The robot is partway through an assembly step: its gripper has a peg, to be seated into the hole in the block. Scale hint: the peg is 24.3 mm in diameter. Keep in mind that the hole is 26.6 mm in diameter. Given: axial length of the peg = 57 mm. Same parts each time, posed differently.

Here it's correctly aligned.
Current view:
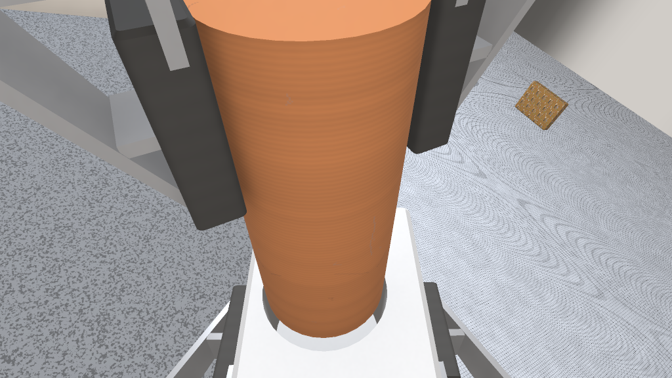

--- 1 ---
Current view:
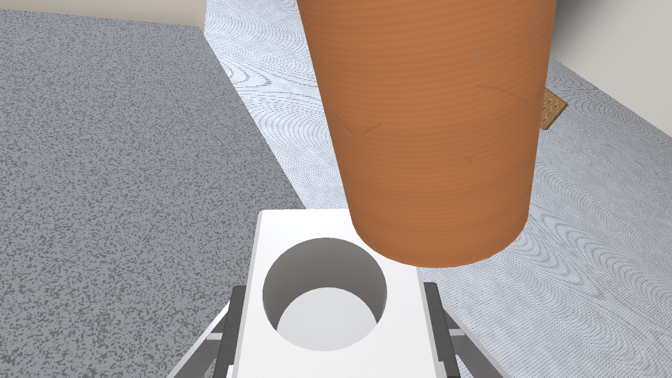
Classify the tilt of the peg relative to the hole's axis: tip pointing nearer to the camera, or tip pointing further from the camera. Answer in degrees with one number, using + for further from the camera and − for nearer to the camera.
-7
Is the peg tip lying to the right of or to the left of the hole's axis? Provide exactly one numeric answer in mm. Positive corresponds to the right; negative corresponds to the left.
17.1
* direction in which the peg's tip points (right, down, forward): [0.21, 0.77, 0.60]

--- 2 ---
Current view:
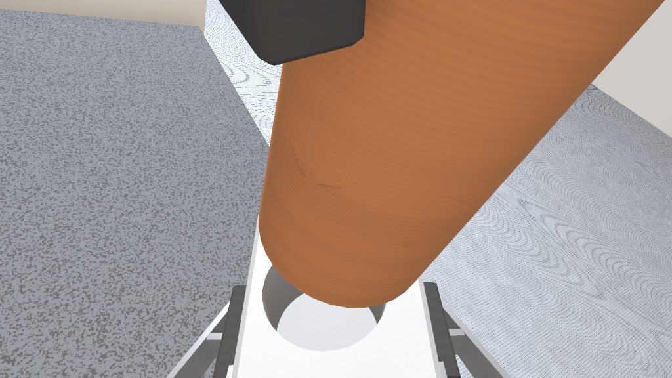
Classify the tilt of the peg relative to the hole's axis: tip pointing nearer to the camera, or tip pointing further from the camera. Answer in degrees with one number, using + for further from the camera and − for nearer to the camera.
3
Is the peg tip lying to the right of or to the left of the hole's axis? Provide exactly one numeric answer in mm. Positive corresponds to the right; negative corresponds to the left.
3.7
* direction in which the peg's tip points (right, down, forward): [-0.24, 0.63, 0.74]

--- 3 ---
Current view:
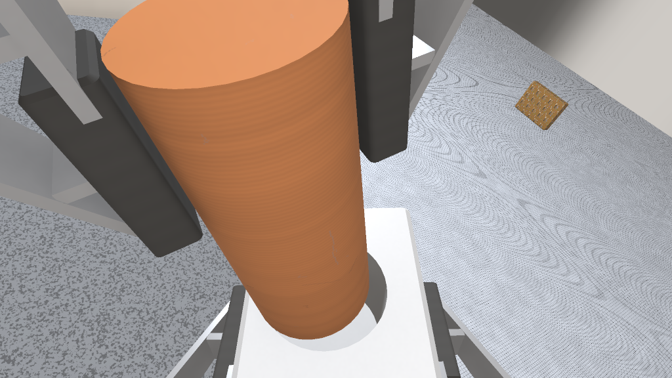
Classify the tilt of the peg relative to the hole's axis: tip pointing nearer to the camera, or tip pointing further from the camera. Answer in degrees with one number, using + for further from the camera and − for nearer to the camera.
2
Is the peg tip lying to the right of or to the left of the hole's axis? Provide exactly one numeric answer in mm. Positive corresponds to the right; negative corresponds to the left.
-2.6
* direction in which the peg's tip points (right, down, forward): [0.10, 0.65, 0.76]
